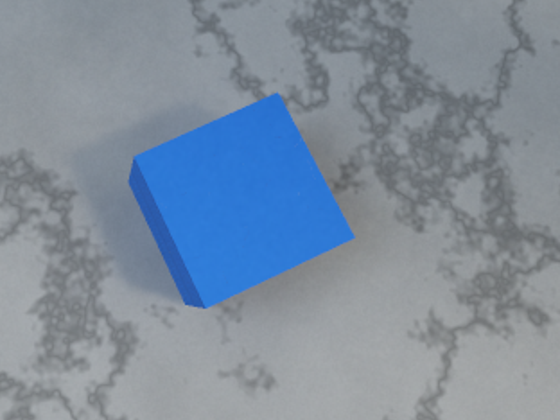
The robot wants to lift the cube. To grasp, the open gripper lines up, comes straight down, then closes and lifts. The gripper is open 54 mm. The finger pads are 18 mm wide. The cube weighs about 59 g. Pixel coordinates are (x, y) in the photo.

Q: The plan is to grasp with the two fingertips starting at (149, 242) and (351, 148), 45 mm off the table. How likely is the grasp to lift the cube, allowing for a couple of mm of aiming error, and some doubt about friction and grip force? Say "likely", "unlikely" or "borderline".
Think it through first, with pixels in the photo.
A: Way in: clear.
Between the pads: nothing. They close 5 mm short of it.
Answer: unlikely
